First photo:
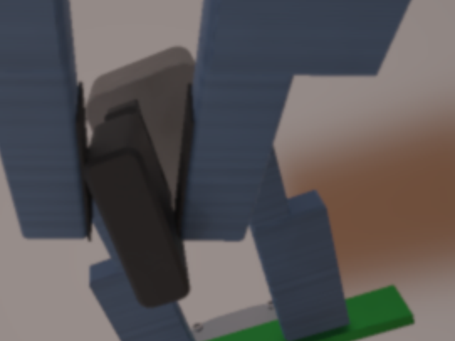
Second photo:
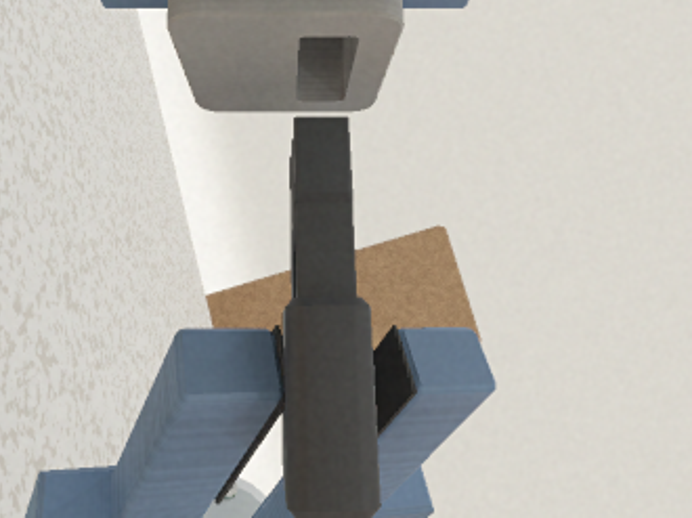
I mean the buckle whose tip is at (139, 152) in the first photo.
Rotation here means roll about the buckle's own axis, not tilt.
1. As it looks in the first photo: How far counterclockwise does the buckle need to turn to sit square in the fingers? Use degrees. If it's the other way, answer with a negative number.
-21
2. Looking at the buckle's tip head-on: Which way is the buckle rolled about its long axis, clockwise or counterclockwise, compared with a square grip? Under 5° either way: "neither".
clockwise
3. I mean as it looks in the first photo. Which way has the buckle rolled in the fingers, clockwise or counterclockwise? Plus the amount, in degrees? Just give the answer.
21° counterclockwise
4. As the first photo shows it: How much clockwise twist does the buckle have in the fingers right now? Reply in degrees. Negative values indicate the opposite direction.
-21
